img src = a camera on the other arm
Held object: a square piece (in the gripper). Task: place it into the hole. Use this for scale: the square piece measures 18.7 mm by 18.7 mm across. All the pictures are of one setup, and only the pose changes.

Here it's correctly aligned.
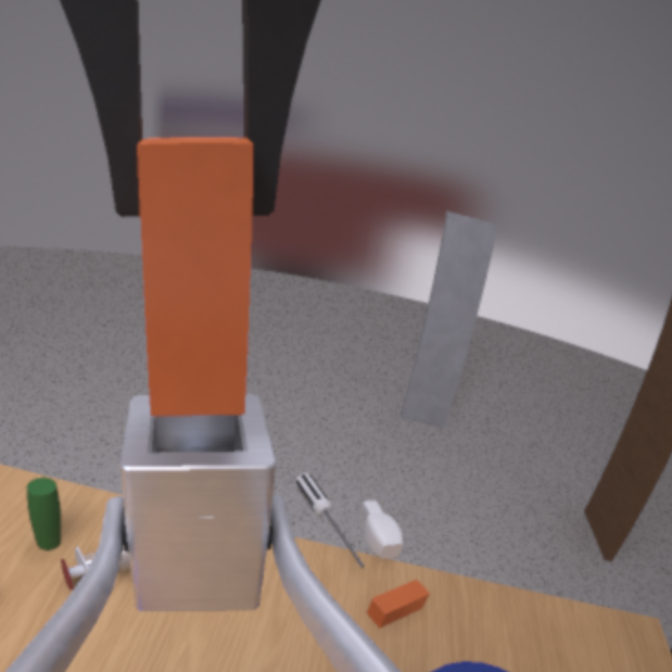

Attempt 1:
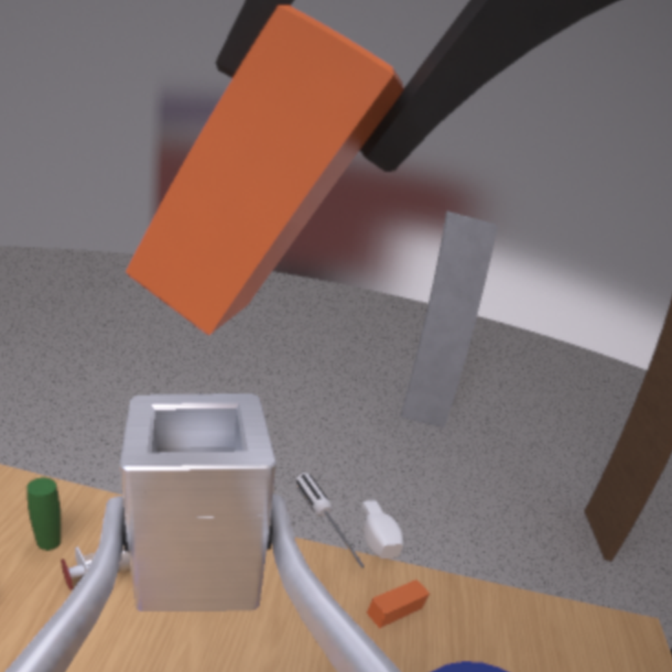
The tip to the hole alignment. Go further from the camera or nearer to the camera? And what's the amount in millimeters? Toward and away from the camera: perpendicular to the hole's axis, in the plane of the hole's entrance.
4.4 mm further
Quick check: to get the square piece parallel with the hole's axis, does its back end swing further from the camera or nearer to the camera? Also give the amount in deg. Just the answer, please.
14.4° further
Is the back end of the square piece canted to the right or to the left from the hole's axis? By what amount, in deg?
28.0° right
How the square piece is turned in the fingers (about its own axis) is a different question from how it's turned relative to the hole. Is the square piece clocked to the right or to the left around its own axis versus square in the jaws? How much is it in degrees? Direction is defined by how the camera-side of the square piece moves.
21.1° left
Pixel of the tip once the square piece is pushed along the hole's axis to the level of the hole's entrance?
(190, 436)

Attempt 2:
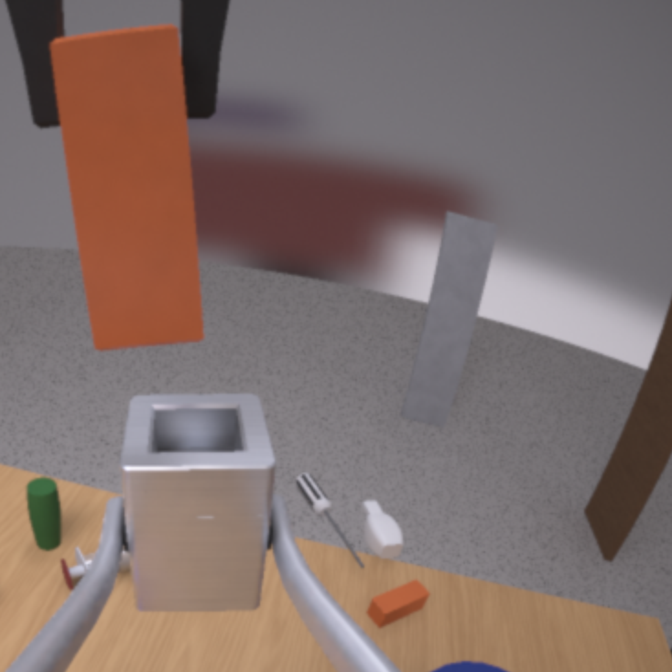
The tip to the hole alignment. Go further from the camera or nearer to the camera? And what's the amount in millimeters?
7.2 mm further
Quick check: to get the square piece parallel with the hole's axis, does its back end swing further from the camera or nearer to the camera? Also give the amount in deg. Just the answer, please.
0.2° further
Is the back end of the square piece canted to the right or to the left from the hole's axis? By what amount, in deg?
3.7° left
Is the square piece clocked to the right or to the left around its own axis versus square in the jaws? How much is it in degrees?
0.0°
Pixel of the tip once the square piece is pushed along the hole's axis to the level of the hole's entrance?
(156, 444)

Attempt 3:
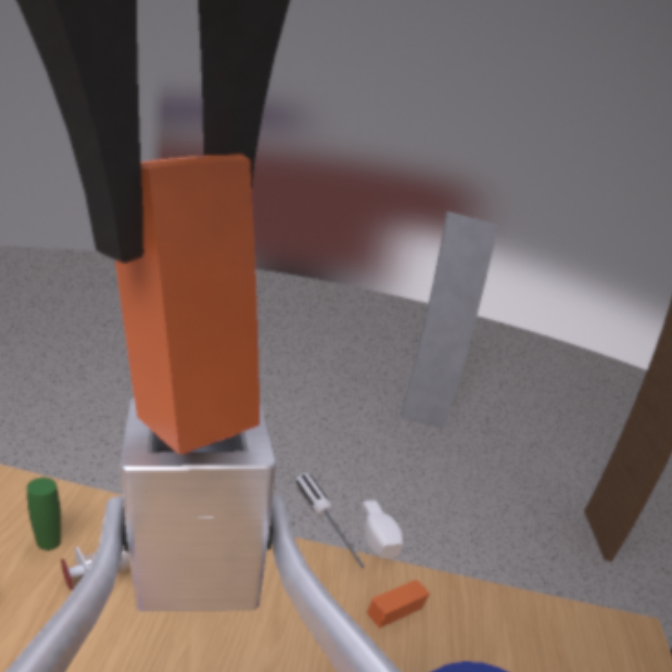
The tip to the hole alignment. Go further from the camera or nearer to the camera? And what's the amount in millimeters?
5.5 mm further
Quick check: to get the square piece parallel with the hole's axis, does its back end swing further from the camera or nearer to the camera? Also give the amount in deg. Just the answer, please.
1.5° nearer
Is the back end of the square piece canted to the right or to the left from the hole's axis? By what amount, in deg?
4.1° left
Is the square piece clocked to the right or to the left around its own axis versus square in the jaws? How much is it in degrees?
12.2° left
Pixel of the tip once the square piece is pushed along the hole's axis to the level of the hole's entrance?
(197, 439)

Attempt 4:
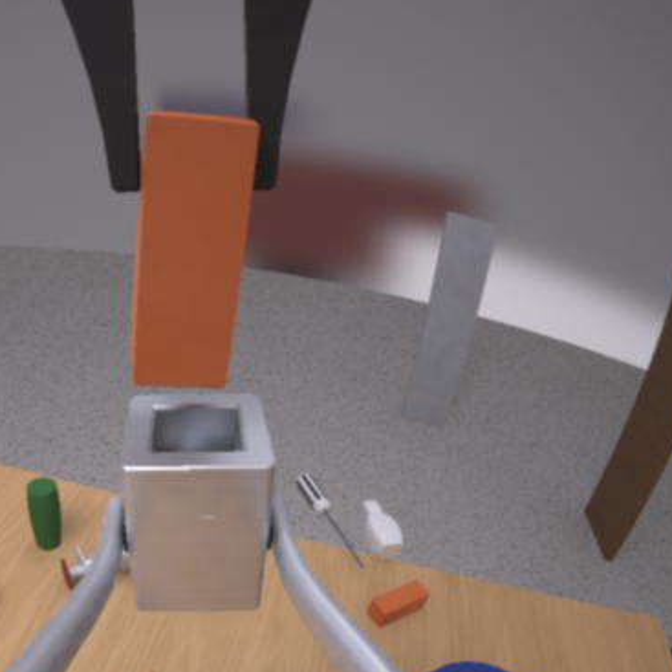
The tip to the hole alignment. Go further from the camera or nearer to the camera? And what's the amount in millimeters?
4.1 mm nearer
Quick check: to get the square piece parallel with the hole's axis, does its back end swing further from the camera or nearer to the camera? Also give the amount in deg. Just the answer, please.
0.1° nearer
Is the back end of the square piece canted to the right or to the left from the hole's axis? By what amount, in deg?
5.9° right
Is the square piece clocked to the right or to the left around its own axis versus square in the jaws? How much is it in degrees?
8.8° right
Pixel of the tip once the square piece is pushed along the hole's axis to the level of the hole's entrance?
(176, 417)

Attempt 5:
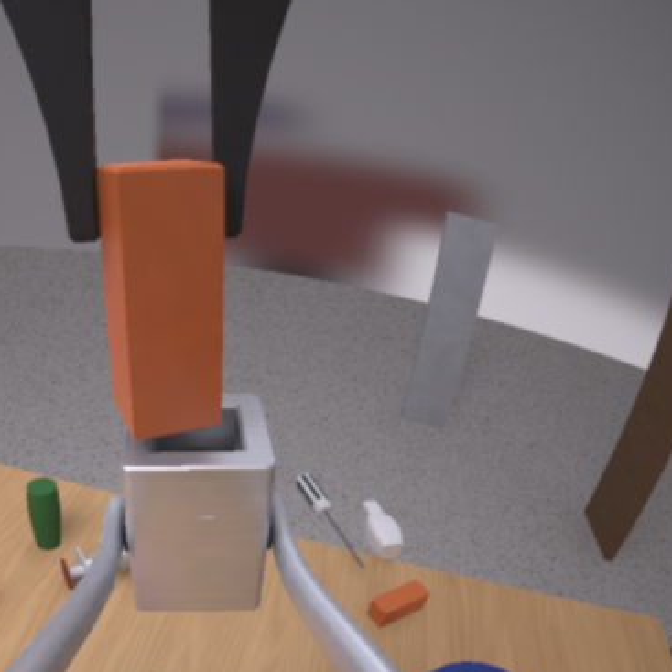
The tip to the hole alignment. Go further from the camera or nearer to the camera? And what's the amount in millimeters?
0.5 mm nearer
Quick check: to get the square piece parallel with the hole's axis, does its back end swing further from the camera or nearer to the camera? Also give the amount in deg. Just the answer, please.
0.6° nearer
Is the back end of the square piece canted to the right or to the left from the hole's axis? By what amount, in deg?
0.0°
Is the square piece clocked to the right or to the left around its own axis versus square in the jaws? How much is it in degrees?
19.1° right
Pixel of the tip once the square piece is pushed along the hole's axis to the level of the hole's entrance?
(165, 425)
